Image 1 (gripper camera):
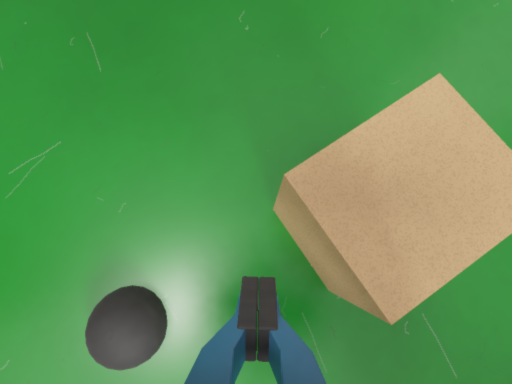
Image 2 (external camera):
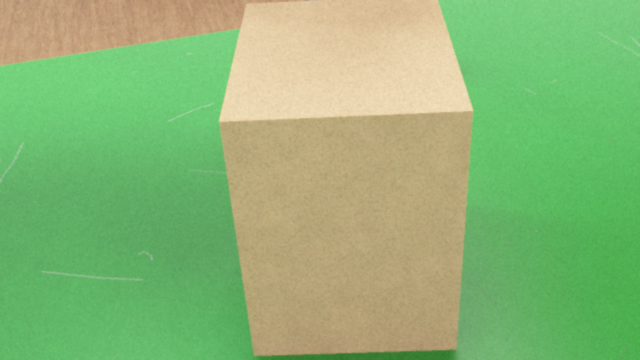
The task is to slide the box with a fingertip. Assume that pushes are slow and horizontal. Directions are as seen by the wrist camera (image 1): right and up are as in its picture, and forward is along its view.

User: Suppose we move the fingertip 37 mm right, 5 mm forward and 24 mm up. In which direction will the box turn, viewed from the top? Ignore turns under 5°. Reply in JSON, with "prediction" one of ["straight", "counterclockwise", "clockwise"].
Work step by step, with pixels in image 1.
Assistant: The push goes from (258, 291) to (342, 232).
In image 1, it goes mostly right.
The center of mass is at (372, 205). Projected to the push's height, it's at (396, 195).
The push's line passes through the center of mass.
Pushing right, through the center of mass, slides it with almost no turn.
Answer: {"prediction": "straight"}

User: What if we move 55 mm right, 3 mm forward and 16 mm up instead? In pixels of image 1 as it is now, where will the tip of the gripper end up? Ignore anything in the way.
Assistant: (385, 253)

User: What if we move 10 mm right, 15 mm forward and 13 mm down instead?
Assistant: (278, 308)

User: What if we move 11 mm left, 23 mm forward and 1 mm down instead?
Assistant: (236, 276)

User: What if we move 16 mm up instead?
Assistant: (258, 254)

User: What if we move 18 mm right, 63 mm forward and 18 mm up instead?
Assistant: (285, 228)

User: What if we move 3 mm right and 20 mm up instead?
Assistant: (265, 245)

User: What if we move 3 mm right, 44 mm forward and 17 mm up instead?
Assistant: (262, 234)
